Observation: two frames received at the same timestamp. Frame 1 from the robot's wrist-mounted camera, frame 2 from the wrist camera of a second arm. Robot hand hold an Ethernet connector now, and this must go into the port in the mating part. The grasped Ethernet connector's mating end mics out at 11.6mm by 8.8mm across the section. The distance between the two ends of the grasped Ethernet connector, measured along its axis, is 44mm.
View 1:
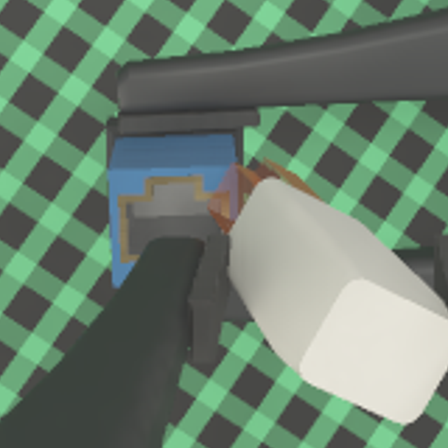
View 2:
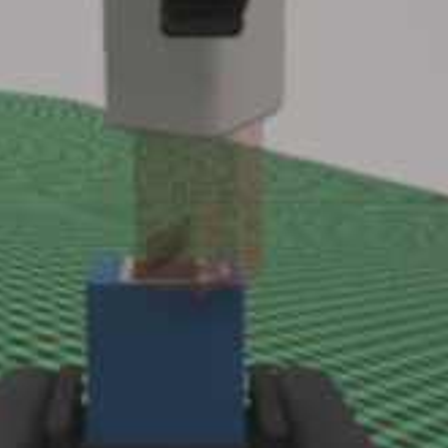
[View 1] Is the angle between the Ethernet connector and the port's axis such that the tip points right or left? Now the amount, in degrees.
Left, 11.4 deg

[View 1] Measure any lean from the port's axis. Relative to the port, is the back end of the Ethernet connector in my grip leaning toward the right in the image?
Yes

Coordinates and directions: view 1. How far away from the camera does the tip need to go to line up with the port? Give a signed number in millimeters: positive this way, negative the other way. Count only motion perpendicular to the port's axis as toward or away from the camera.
3

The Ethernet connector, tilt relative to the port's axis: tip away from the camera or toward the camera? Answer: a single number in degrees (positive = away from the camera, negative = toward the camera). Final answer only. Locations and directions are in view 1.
-1.4

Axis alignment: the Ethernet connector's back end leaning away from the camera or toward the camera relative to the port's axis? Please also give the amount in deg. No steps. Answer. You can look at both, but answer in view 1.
Away, 1.4 deg

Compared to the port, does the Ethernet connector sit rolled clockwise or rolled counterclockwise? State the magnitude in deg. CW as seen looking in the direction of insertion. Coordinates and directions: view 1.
Clockwise, 31.7 deg
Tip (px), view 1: [258, 203]
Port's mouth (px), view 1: [174, 226]
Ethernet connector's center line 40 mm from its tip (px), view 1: [368, 334]
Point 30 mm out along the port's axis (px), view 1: [170, 323]
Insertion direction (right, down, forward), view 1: [-0.11, -0.18, 0.98]
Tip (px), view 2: [198, 273]
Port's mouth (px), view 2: [165, 269]
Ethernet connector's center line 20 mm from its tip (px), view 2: [197, 64]
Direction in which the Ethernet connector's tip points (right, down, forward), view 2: [0.02, 0.96, 0.27]
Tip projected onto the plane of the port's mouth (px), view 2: [198, 288]
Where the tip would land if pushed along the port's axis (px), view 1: [257, 199]
